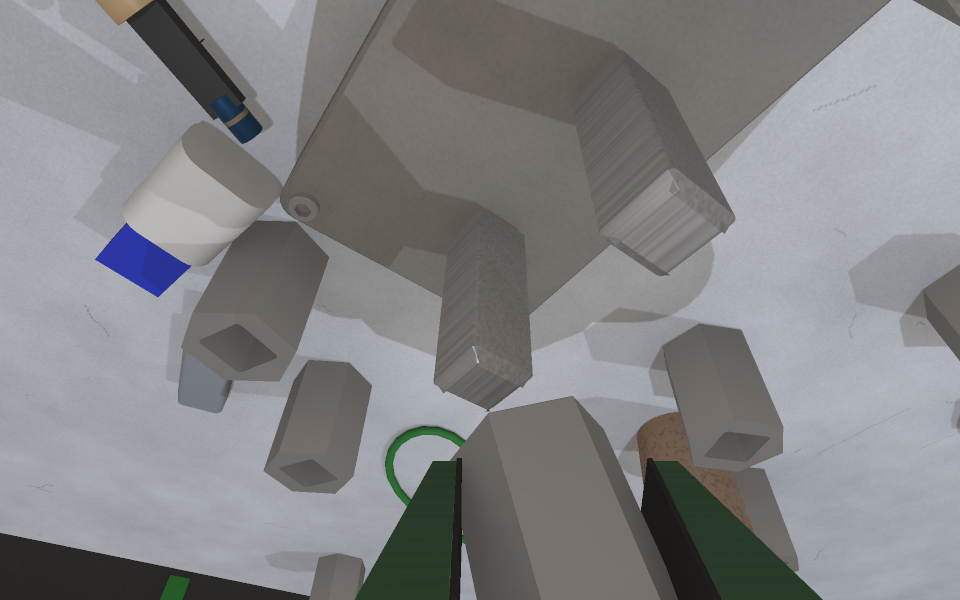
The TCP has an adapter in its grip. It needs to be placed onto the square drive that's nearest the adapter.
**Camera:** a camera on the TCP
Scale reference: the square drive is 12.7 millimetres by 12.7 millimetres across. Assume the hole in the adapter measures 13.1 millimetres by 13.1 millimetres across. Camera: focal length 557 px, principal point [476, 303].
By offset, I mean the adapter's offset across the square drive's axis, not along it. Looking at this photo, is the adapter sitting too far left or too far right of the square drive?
It's sitting too far right.

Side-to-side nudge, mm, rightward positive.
-7.4 mm

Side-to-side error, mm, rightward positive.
7.4 mm

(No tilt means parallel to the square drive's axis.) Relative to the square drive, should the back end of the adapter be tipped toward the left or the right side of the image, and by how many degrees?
Toward the left side, 14 degrees

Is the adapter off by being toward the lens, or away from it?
Away from the lens, 7.3 mm.

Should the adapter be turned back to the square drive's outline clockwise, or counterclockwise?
clockwise

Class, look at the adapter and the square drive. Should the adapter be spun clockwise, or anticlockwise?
clockwise

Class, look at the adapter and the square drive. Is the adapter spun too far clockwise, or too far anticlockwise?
anticlockwise
